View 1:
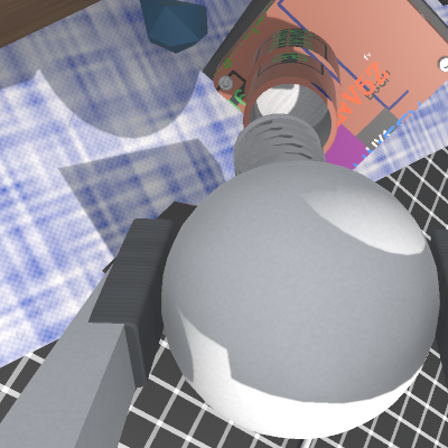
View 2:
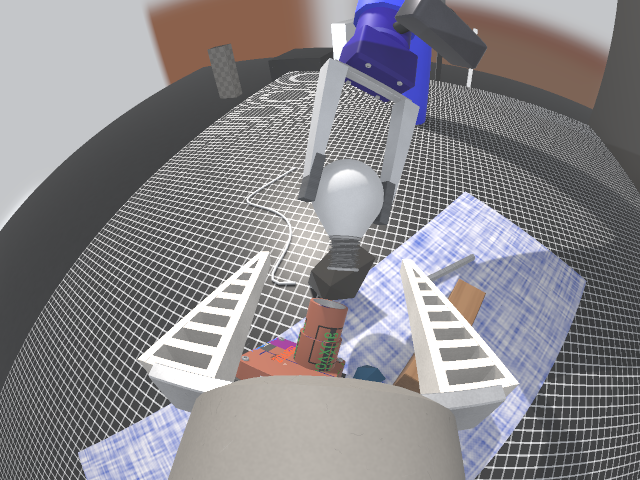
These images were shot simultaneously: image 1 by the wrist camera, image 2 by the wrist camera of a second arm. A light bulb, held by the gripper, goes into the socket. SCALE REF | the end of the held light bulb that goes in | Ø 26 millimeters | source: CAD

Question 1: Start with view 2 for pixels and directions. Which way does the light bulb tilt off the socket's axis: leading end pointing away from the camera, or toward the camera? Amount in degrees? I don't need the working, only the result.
Toward, 2°
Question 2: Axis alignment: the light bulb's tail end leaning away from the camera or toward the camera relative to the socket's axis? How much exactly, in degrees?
Away, 2°
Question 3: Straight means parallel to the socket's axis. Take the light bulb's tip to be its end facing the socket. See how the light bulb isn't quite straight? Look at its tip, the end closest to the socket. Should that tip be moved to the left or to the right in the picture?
Left
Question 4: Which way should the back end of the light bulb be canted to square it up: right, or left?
It should be canted right.
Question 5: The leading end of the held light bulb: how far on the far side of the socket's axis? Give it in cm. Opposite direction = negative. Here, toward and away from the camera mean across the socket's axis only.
-0.14
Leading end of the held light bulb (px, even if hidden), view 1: [278, 152]
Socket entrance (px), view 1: [290, 124]
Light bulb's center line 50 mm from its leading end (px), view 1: [296, 267]
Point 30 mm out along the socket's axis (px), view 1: [286, 164]
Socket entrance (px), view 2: [329, 303]
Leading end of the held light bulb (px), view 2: [342, 270]
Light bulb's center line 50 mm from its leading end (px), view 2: [346, 207]
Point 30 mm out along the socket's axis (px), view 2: [338, 267]
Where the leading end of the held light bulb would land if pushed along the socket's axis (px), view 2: [333, 305]
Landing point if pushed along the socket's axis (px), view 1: [282, 115]
